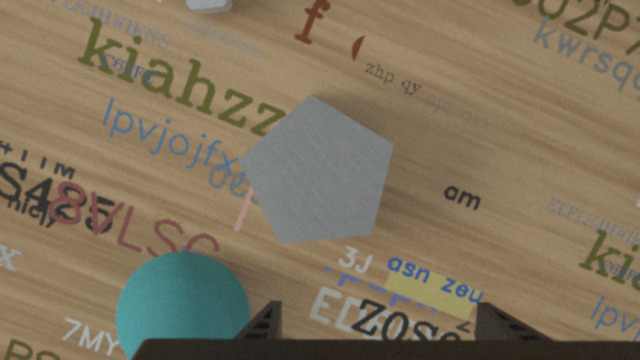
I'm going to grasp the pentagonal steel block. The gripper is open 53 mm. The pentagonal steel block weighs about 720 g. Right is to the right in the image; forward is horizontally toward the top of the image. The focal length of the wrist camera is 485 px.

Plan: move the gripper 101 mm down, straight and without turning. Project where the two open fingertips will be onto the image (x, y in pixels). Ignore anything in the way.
(293, 219) and (404, 220)

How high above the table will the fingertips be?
21 mm

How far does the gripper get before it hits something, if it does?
About 93 mm
